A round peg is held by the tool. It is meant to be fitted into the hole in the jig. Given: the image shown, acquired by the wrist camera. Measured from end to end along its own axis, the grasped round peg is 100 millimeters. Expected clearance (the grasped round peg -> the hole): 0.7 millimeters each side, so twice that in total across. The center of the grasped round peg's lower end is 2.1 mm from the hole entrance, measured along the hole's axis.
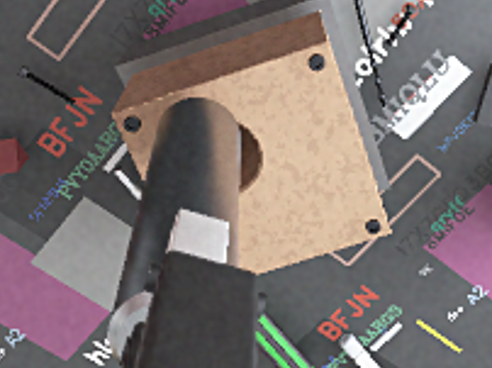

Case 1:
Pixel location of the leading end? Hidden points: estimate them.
(198, 132)
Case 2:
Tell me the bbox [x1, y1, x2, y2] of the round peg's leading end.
[163, 100, 233, 162]
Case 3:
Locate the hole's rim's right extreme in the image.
(259, 166)
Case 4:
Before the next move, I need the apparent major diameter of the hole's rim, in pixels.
84 px
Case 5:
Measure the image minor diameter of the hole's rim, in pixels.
74 px
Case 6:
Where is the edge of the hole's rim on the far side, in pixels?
(211, 194)
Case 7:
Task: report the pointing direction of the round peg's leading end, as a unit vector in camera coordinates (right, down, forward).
[-0.07, -0.45, 0.89]
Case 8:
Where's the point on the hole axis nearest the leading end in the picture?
(218, 161)
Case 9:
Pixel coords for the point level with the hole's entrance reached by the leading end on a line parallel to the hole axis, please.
(199, 129)
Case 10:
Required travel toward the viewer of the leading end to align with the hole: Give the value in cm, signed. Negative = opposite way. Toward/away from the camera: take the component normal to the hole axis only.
-0.95
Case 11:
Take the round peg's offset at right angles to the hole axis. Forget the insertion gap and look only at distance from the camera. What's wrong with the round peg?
Too close to the camera.
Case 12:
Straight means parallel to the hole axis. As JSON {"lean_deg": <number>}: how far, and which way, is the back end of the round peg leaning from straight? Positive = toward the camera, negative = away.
{"lean_deg": -3}
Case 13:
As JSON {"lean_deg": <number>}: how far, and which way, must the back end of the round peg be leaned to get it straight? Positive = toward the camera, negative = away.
{"lean_deg": 3}
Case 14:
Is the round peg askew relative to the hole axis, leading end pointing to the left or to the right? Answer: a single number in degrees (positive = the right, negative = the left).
-3
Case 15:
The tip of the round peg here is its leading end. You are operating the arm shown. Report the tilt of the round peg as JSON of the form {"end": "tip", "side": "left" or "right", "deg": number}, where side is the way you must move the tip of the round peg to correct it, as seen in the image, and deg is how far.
{"end": "tip", "side": "right", "deg": 3}
